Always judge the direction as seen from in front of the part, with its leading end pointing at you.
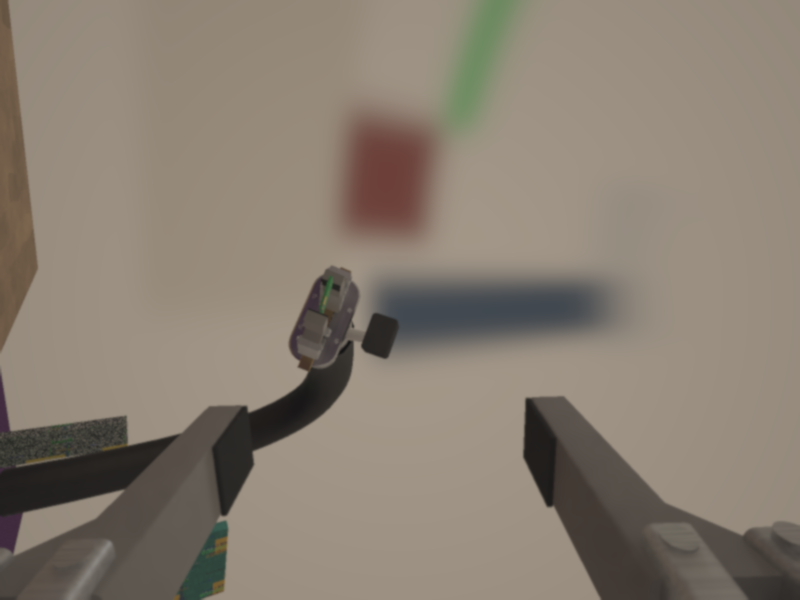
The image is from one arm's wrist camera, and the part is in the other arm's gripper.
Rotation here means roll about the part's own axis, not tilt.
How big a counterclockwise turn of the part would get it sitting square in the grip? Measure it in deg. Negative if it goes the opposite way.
-5
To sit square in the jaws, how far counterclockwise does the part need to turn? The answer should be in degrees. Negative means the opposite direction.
-5
